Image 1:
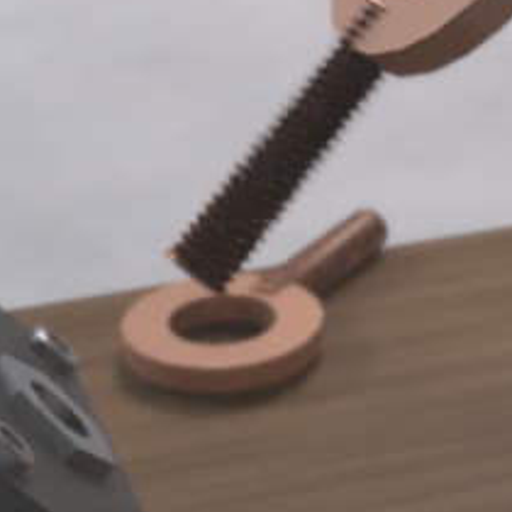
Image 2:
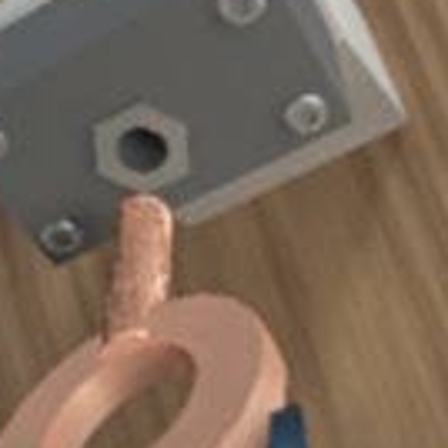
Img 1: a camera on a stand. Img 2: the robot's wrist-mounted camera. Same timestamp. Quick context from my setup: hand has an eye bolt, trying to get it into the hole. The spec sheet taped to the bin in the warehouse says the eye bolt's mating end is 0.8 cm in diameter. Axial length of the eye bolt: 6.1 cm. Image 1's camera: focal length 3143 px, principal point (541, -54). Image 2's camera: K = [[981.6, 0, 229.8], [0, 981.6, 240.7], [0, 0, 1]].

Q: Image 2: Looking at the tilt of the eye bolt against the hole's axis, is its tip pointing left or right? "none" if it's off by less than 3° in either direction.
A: none

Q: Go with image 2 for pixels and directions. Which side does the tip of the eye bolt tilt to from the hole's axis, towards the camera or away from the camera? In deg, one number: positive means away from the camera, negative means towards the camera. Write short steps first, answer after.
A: Tip at (143, 219)
30 mm back along its center line: (136, 341)
If it were straight, that would be at (127, 364)
The difference has a component of 22.7 px towards the camera
At about 6.52 px/mm, that's 22.7 / 6.52 = 3.5 mm
Its back end leans asin(3.5 / 30) = 7° that way, so its tip points away from the camera
So: 7
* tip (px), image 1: (193, 275)
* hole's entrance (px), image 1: (60, 409)
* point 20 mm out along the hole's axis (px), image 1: (196, 269)
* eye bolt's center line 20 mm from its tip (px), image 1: (312, 121)
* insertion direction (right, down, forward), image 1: [-0.70, 0.72, -0.01]
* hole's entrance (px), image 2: (141, 150)
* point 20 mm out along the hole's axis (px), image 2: (132, 222)
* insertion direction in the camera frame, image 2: [-0.01, -0.58, 0.82]
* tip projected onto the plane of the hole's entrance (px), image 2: (151, 151)
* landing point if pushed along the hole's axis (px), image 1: (63, 408)

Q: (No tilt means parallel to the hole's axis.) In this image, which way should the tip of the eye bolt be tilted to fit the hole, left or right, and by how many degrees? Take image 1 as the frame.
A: Left, 6 degrees

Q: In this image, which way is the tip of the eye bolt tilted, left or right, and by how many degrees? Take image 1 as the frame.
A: Right, 6 degrees
